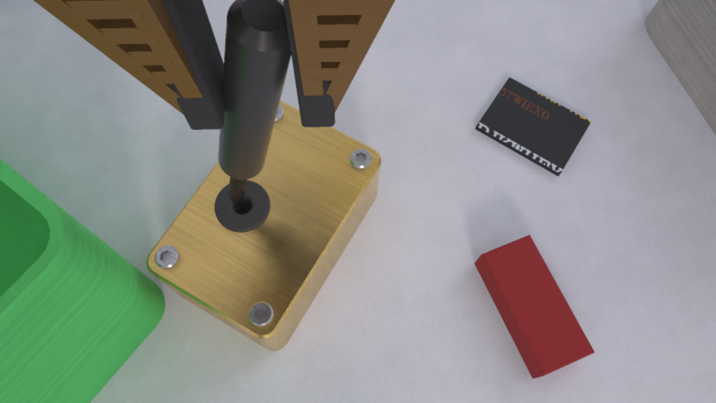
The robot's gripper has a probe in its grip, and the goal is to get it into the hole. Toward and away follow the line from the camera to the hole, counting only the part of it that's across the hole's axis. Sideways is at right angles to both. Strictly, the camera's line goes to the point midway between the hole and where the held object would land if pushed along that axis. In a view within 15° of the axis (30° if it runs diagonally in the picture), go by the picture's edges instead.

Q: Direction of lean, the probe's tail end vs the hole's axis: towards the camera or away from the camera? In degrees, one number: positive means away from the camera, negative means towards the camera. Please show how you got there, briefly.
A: Leading end at [234, 203]
50 mm back along its center line: [248, 112]
If it were straight, that would be at [186, 104]
The difference has a component of 27.7 px towards the camera
At about 4.55 px/mm, that's 27.7 / 4.55 = 6.1 mm
Its tail end leans asin(6.1 / 50) = 7° that way, so its leading end points away from the camera
So: -7
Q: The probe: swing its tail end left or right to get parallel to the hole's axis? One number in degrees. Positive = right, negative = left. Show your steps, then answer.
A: Leading end at [234, 203]
50 mm back along its center line: [248, 112]
If it were straight, that would be at [186, 104]
The difference has a component of 52.9 px right
At about 5.33 px/mm, that's 52.9 / 5.33 = 9.9 mm
Its tail end leans asin(9.9 / 50) = 11° that way, so its leading end points left
So: -11
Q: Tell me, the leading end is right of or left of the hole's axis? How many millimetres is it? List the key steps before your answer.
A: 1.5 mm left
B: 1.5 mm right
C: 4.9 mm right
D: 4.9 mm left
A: Leading end at [234, 203], hole at [241, 204]
Gap along the axis ≈ 1.3 mm
Pushed straight in, it lands at [235, 204]
Its miss has a component of 5.7 px left
Scale that way ≈ 3.73 px/mm
Offset = 5.7 / 3.73 = 1.5 mm
So: A
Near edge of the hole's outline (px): [245, 212]
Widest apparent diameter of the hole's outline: 20 px
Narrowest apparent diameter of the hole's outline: 18 px
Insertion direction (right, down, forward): [-0.02, 0.37, 0.93]
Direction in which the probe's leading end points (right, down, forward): [-0.25, 0.34, 0.91]
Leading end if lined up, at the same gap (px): [241, 202]
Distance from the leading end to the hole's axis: 1.7 mm
